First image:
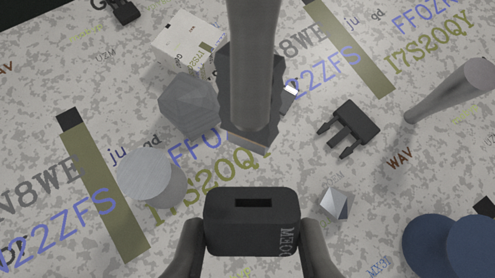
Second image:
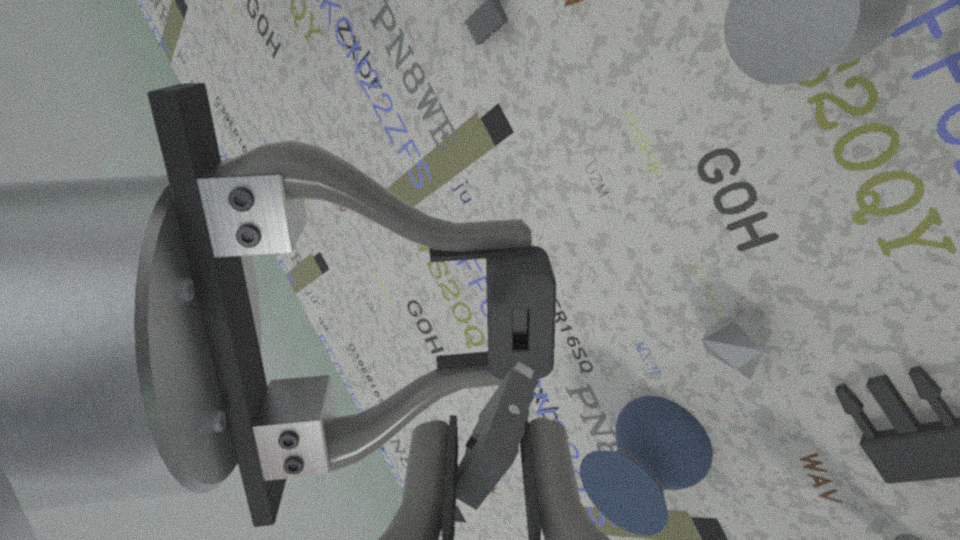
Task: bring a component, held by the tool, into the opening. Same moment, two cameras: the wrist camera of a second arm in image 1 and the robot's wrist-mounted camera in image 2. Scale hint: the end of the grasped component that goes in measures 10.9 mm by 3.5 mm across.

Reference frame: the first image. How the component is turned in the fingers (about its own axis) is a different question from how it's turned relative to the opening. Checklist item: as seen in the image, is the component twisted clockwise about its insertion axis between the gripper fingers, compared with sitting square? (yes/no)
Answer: Yes

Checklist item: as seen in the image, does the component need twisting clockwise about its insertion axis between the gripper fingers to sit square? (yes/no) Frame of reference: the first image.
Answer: No

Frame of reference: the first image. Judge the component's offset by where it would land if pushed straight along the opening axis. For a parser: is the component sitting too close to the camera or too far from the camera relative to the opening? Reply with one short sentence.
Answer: It is too close to the camera.

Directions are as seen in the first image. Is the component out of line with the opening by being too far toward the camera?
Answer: Yes

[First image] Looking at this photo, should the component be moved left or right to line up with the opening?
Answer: It should be moved right.

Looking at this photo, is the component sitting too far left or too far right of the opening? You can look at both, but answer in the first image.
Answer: It's sitting too far left.

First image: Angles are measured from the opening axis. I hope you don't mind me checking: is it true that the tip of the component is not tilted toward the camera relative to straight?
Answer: Yes

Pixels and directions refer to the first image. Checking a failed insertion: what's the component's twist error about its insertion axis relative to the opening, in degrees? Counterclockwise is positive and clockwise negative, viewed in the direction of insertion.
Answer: -29°
